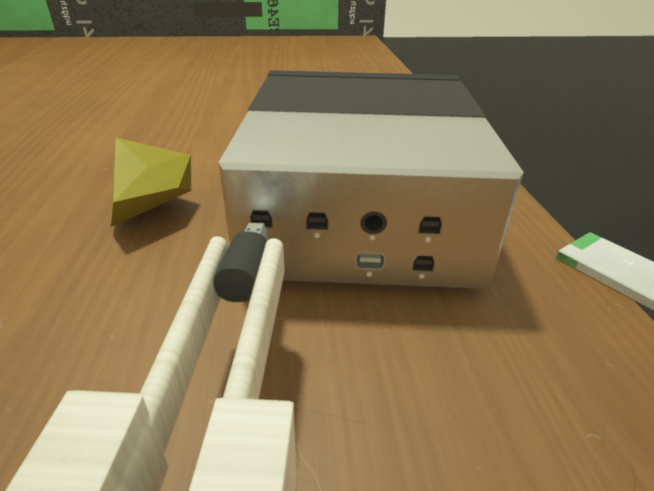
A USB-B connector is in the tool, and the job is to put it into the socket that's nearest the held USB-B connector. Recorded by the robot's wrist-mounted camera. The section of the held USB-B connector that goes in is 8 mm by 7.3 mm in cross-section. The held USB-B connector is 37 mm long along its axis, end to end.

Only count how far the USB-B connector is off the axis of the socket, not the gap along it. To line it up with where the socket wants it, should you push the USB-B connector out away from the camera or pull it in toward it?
Pull in

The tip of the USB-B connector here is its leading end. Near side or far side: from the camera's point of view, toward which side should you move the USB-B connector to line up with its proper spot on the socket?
Near side

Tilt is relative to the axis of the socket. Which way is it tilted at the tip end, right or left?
right

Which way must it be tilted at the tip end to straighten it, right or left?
left

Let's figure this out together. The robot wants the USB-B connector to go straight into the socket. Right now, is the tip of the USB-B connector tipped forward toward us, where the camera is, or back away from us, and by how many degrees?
Back away from us, 7 degrees.

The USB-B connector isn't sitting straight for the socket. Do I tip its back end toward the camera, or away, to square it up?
Away

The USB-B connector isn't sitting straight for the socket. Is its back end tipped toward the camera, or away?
Toward
